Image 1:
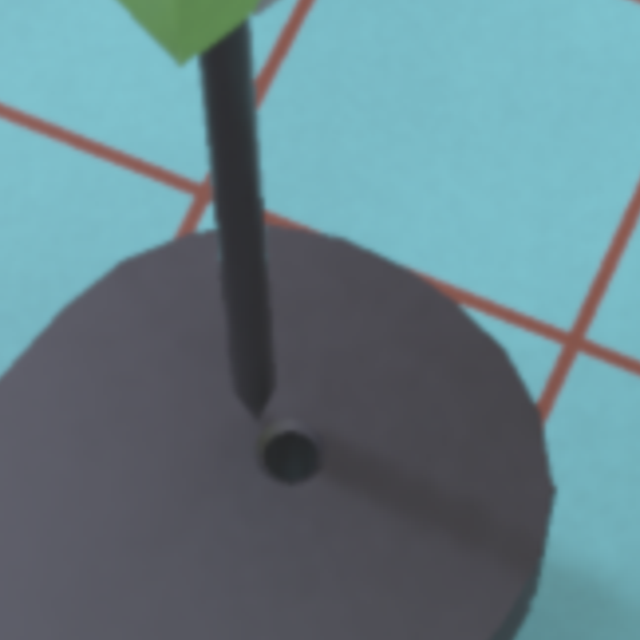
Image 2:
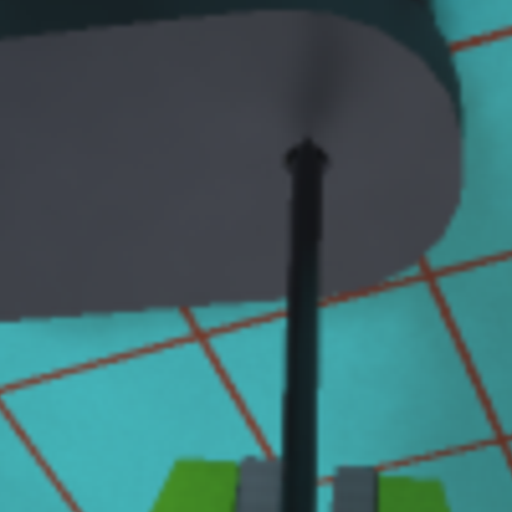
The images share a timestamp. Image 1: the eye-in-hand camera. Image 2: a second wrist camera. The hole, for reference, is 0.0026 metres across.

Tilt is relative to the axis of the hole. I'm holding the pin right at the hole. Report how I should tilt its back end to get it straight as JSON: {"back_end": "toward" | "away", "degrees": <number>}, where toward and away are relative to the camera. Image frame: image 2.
{"back_end": "away", "degrees": 3}
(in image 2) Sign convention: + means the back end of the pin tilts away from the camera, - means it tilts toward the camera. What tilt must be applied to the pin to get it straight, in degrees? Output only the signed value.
+3
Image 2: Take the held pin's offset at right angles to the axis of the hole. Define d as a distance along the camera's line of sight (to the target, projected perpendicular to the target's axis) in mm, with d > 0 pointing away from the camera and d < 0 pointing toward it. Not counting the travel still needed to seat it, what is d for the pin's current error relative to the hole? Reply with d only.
-2.4
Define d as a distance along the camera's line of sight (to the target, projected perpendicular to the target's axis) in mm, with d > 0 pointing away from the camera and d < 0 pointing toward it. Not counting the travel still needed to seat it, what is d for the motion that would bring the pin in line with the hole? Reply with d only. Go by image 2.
2.4
